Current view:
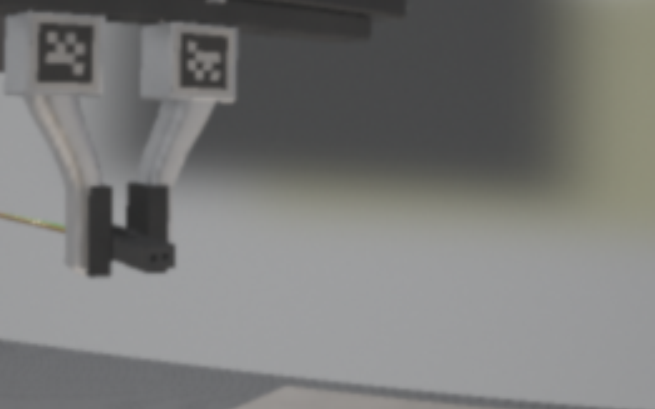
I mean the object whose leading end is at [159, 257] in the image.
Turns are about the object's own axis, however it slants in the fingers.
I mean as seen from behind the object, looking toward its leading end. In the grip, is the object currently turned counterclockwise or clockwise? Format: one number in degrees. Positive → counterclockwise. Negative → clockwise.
-2
